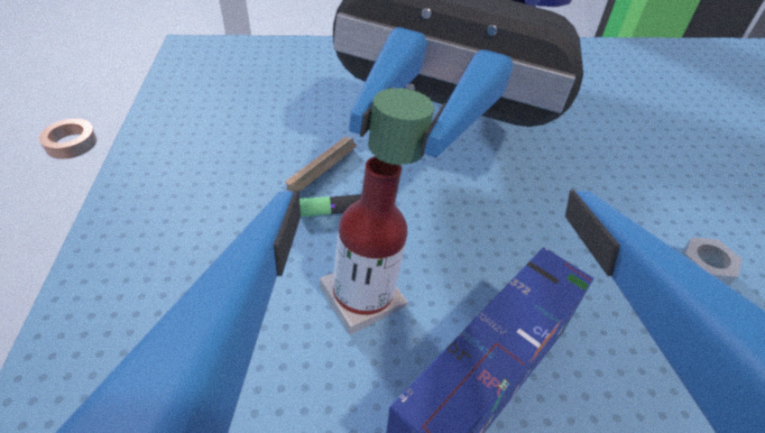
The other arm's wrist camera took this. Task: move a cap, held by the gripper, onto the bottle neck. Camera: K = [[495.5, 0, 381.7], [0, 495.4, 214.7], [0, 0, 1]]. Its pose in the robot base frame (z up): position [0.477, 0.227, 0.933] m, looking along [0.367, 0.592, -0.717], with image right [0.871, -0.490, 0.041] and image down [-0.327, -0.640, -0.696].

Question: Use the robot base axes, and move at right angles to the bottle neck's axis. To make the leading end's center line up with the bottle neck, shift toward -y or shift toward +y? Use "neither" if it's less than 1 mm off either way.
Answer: +y
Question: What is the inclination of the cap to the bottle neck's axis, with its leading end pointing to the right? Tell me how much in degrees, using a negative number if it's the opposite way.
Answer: +1
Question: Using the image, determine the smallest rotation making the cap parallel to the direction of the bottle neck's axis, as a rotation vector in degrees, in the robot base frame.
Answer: [1, 0, 0]
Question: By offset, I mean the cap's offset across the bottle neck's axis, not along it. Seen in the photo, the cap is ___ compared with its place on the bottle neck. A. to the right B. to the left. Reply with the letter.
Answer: A
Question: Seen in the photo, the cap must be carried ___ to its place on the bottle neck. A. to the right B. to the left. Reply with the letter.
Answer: B
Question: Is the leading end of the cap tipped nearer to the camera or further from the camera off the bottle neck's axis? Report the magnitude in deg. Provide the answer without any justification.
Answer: 0 degrees
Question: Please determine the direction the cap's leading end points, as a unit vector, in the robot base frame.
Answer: [-0.10, -0.01, -1.00]
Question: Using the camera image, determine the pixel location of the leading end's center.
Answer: (396, 147)
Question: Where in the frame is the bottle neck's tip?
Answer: (383, 165)
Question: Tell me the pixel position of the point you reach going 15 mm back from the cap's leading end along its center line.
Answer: (402, 113)
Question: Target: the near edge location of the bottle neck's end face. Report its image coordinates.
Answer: (381, 177)
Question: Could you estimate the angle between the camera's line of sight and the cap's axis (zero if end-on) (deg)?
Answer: 56 degrees
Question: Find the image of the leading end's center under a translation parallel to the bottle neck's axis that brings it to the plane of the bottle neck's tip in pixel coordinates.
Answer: (392, 169)
